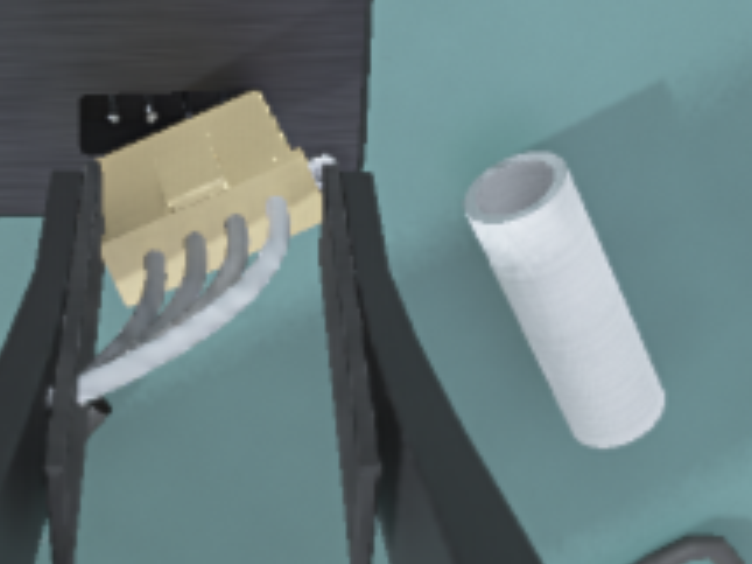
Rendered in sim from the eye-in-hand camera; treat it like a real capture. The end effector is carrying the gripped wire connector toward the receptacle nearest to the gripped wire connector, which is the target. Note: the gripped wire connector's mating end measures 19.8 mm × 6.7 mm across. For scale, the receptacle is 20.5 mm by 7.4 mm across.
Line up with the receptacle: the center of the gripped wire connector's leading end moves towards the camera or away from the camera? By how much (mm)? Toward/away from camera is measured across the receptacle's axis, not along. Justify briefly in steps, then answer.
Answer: Leading end at [185, 151], receptacle at [171, 122]
Gap along the axis ≈ 5.0 mm
Pushed straight in, it lands at [181, 131]
Its miss has a component of 10.3 px away from the camera
Scale that way ≈ 8.08 px/mm
Offset = 10.3 / 8.08 = 1.3 mm
=> towards, 1.3 mm

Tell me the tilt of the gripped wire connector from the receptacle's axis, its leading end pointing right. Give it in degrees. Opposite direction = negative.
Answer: -4

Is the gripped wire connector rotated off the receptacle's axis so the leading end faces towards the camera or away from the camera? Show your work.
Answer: If it were straight, the gripped wire connector would be seen about 28° from end-on
It's seen about 22° from end-on
Its tail end leans 28 - 22 = 6° towards the camera, so its leading end points away from the camera
=> away

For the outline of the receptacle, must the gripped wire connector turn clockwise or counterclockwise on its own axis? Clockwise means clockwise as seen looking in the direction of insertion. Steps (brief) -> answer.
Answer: Across its leading end, its midline runs from [101, 188] to [269, 114]
Matched to the receptacle, that would run from [93, 156] to [275, 146]
So it's rolled about 22° counterclockwise
=> clockwise

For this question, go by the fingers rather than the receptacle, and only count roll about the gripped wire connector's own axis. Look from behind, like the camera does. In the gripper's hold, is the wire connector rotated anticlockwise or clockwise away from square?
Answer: It's rotated anticlockwise by 23 degrees.

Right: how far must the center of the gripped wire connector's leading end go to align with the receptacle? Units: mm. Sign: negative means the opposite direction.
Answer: -0.9

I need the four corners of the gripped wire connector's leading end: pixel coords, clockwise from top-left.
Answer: [89, 162], [257, 87], [280, 140], [114, 213]

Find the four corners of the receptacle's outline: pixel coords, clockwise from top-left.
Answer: [77, 94], [264, 88], [263, 148], [79, 155]

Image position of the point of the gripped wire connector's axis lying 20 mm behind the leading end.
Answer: [212, 226]

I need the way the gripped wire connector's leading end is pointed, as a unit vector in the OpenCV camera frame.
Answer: [-0.16, -0.22, 0.96]

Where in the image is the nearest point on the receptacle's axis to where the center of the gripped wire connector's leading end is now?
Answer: [175, 142]
